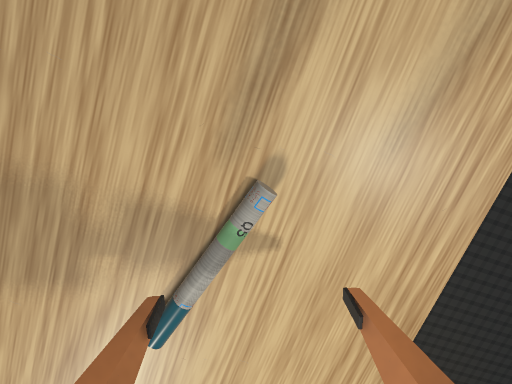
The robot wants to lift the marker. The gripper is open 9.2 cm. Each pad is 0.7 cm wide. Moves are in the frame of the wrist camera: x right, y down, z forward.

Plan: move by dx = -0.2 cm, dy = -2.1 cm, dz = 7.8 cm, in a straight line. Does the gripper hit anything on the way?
Yes

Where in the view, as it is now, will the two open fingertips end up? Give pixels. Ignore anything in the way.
(193, 236) and (309, 231)

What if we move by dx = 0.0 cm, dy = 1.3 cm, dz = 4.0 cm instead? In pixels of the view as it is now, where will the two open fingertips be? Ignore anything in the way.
(184, 297) and (324, 291)

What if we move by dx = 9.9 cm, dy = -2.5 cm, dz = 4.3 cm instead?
(334, 237) and (470, 232)

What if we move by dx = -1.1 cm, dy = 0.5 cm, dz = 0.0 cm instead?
(142, 310) and (320, 302)

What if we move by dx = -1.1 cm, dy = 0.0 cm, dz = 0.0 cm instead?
(144, 300) and (322, 292)

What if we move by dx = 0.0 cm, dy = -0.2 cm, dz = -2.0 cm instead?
(150, 314) and (356, 305)
